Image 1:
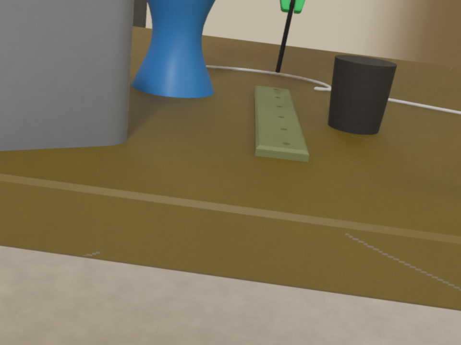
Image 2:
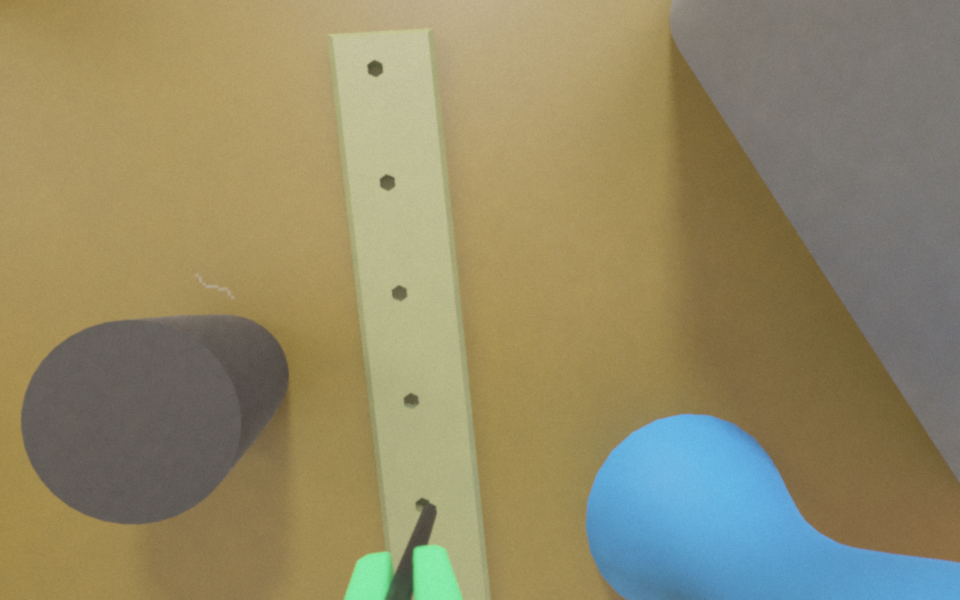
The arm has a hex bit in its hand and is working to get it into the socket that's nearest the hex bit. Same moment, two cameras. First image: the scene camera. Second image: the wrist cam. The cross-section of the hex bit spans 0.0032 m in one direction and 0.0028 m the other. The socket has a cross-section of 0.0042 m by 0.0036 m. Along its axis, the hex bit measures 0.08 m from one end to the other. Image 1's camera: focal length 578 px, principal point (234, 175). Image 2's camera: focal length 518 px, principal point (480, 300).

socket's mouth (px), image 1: (277, 97)
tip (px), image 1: (277, 72)
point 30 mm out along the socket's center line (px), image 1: (283, 51)
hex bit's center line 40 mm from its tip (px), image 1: (290, 9)
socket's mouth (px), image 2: (422, 505)
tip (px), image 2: (430, 510)
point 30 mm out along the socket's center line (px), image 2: (419, 576)
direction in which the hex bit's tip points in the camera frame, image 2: [-0.01, 0.17, 0.99]
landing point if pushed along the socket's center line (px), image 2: (430, 477)
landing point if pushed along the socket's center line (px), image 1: (273, 99)
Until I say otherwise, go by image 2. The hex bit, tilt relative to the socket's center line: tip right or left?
right
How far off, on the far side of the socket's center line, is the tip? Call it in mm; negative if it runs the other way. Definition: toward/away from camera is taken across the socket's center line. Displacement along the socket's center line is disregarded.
-7.0
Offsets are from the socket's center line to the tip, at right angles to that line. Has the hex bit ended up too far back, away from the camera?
No
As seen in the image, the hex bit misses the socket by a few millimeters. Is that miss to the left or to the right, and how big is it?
To the right, 1.8 mm
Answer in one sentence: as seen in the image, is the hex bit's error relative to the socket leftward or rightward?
Its error is rightward.
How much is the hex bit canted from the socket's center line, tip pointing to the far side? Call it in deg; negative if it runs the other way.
13
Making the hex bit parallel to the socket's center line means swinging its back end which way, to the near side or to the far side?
far side
